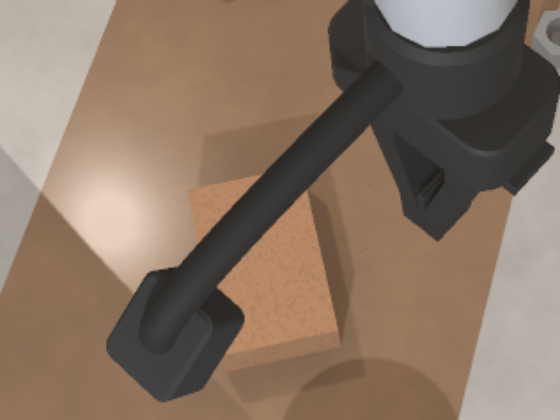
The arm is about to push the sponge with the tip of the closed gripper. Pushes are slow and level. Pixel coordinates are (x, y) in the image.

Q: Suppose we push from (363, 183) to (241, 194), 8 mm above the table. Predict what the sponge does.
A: It slides, and turns counterclockwise by about 35° (seen from above).

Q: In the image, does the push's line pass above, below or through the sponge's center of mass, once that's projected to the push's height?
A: Above it
